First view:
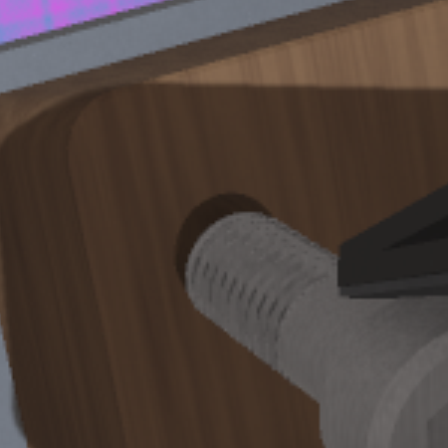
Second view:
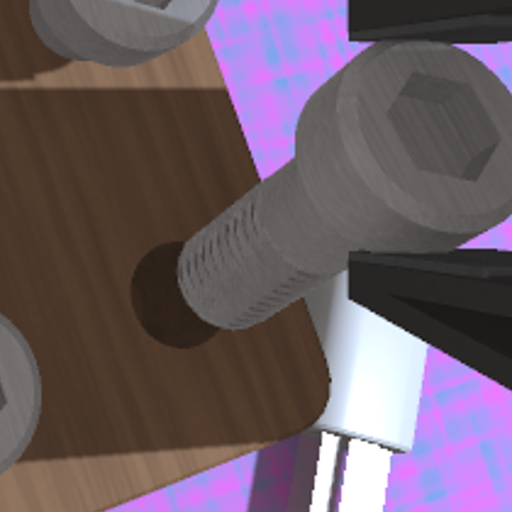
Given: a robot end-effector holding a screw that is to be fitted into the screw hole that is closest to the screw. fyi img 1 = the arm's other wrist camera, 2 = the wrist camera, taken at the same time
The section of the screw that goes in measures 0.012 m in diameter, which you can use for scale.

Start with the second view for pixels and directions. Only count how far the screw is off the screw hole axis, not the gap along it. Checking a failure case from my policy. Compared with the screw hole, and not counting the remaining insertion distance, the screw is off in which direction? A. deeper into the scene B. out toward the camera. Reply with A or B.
A
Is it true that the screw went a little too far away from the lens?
Yes
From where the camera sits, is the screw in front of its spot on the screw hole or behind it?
behind
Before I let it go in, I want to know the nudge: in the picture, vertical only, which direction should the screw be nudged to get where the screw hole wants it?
Down
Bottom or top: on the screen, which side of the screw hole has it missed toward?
top
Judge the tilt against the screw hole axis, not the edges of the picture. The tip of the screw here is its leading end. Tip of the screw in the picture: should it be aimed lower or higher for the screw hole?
higher
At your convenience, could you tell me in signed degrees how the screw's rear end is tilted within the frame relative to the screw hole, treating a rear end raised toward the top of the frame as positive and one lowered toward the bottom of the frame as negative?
+12.6°
